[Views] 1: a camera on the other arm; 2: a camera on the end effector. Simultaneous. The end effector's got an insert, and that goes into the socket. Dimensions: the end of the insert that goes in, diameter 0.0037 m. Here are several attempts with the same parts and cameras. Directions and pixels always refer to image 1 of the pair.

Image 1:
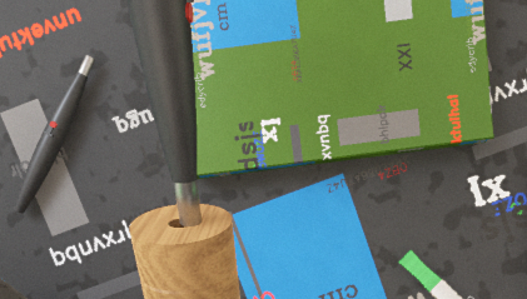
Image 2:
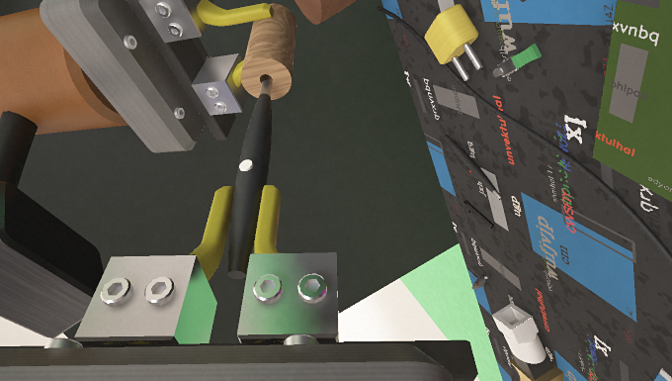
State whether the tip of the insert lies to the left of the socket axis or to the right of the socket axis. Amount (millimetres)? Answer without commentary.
2 mm right
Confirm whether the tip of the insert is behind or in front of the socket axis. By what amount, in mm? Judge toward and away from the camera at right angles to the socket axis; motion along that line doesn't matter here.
1 mm in front
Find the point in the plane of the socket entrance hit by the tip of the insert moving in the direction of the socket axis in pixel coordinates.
(191, 223)
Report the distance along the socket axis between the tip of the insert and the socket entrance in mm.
0 mm

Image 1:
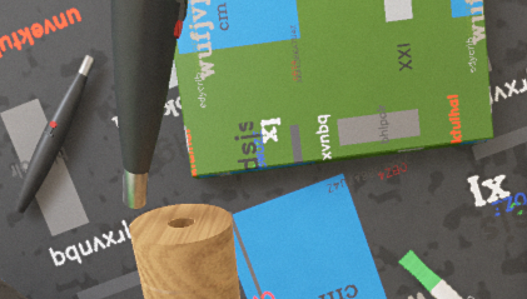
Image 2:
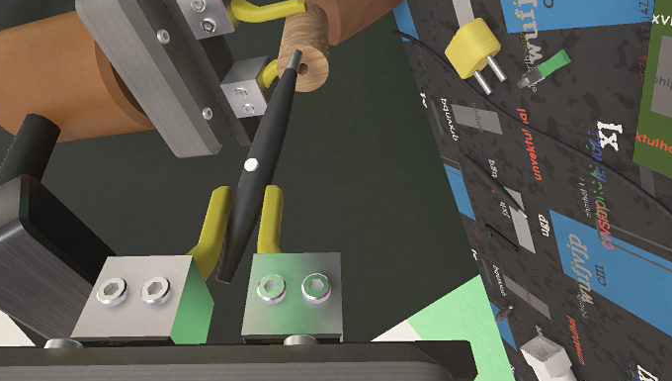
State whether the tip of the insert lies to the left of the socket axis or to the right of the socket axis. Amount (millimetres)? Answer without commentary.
7 mm left
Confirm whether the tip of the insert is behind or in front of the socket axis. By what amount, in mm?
3 mm behind
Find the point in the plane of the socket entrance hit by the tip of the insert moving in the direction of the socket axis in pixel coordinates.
(138, 220)
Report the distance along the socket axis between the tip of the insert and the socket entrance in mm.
4 mm

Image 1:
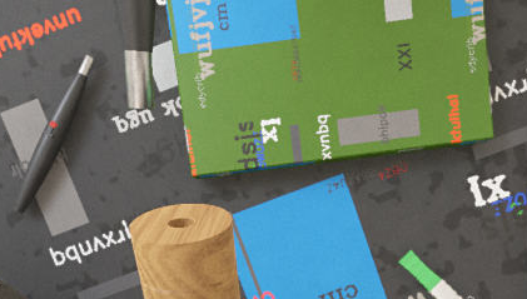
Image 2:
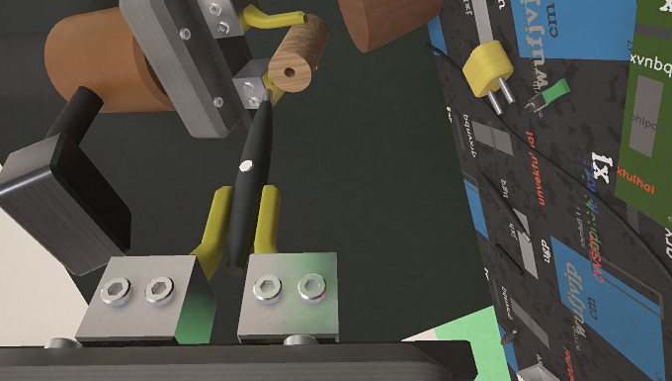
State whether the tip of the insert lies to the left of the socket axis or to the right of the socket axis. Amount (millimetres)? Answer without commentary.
3 mm left
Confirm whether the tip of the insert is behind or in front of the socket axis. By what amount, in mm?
1 mm in front
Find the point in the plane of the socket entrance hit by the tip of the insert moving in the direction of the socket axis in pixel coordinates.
(162, 227)
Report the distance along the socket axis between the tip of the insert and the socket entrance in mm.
19 mm

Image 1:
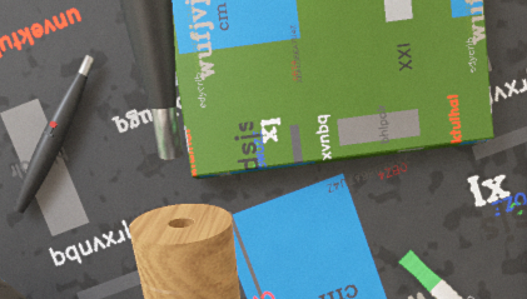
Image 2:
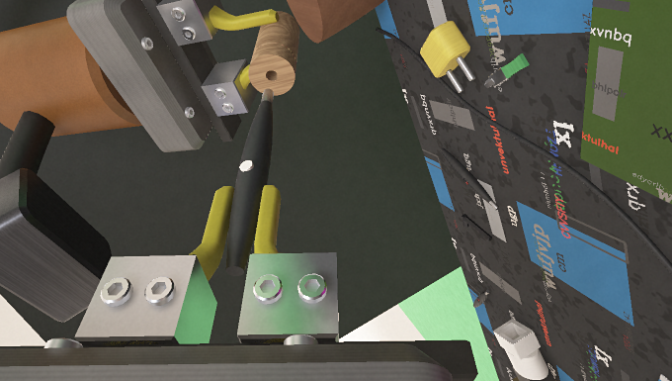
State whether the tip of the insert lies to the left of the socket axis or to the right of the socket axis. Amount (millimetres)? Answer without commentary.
0 mm
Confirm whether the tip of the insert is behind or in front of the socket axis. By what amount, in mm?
0 mm
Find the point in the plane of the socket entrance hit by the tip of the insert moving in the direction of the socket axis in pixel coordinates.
(181, 222)
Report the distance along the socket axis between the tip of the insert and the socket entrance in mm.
11 mm

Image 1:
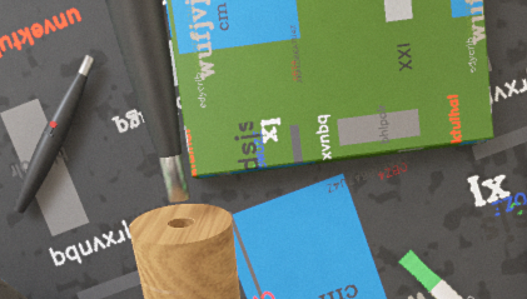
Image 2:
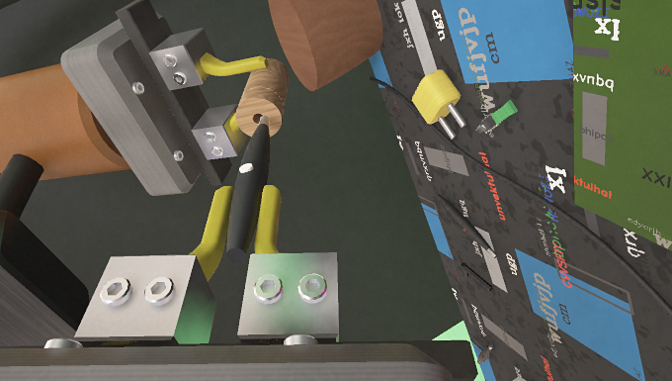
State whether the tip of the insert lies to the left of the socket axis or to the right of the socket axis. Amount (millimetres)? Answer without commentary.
0 mm
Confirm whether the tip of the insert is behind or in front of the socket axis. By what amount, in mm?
3 mm behind
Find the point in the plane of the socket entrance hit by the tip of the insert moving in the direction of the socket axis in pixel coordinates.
(182, 215)
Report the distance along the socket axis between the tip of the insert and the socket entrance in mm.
3 mm

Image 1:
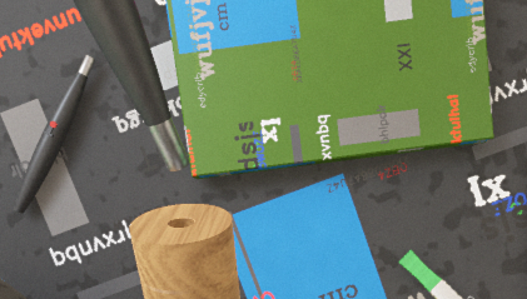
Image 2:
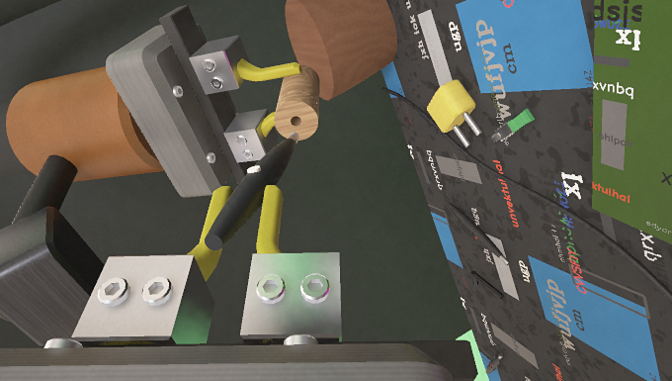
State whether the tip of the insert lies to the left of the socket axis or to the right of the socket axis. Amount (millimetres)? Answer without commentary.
1 mm right
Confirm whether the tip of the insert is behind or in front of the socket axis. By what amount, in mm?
0 mm
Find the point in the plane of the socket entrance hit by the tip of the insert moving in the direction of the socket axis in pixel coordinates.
(187, 222)
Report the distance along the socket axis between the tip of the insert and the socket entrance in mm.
10 mm
